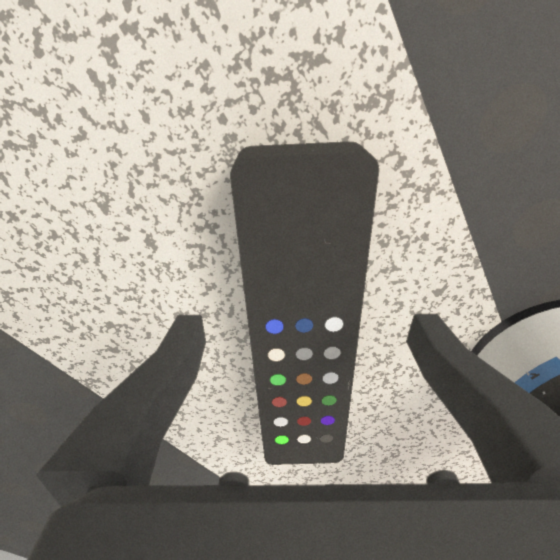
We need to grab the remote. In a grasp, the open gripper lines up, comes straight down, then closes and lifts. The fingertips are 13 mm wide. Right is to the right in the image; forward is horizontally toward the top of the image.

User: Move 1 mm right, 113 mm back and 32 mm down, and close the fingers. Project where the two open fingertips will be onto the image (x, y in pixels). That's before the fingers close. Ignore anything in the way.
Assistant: (240, 436) and (352, 435)

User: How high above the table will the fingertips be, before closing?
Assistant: 5 mm

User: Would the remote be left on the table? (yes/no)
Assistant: no

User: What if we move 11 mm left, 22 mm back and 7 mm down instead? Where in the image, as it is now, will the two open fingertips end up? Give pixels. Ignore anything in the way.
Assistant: (186, 362) and (362, 361)

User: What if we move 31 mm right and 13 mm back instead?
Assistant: (297, 357) and (488, 356)

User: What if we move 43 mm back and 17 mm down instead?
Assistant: (223, 376) and (375, 375)

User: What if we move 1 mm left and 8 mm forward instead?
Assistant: (196, 310) and (410, 310)

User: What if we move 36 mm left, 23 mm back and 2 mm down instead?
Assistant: (116, 372) and (297, 371)

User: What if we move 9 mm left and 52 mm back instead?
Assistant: (199, 424) and (361, 423)
